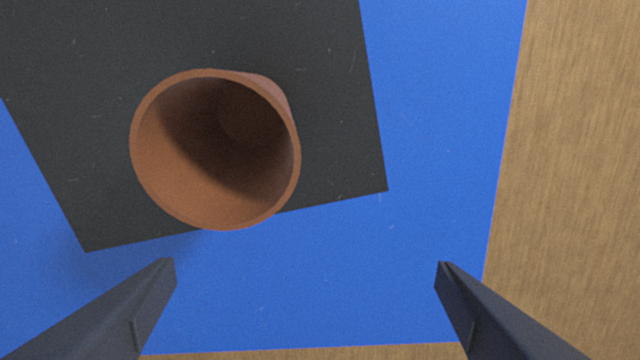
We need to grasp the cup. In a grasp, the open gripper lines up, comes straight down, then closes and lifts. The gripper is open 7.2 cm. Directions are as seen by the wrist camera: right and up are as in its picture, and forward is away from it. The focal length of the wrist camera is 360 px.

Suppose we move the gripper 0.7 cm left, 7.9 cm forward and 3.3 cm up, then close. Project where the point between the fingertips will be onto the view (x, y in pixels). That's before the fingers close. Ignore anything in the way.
[298, 165]

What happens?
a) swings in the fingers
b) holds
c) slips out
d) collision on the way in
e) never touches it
e

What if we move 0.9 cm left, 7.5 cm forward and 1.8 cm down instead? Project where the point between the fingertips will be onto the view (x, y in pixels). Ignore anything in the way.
[293, 269]

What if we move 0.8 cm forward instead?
[308, 265]
